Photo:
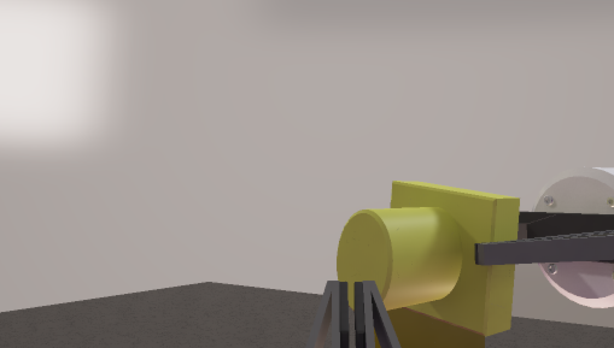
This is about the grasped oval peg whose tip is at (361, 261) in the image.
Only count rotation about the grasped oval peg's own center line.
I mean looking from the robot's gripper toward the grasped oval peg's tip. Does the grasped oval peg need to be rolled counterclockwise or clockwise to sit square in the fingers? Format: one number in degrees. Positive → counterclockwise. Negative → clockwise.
-8
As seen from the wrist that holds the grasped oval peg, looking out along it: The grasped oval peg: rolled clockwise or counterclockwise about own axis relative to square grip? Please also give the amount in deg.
Counterclockwise, 8 deg
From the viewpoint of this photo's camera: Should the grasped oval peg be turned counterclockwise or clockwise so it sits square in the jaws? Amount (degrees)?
Counterclockwise, 8 deg
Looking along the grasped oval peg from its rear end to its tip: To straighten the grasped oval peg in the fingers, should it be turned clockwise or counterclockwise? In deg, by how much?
Clockwise, 8 deg
